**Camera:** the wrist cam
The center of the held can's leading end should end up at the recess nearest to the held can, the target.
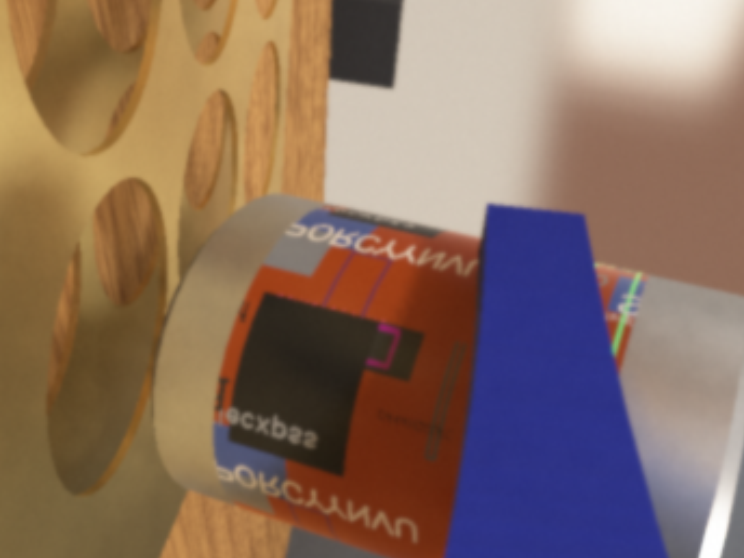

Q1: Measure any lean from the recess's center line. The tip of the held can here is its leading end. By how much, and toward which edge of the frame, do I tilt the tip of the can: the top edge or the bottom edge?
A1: 8.1° toward the bottom edge
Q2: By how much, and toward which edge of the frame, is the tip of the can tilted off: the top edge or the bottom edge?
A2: 8.1° toward the top edge
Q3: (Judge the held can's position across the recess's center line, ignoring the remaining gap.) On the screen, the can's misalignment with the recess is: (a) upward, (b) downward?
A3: (a) upward
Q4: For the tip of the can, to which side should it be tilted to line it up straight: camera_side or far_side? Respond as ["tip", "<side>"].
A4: ["tip", "camera_side"]
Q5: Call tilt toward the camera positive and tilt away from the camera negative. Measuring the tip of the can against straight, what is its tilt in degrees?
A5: -19.4°
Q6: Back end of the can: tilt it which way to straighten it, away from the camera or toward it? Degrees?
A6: Away from the camera, 19.4°
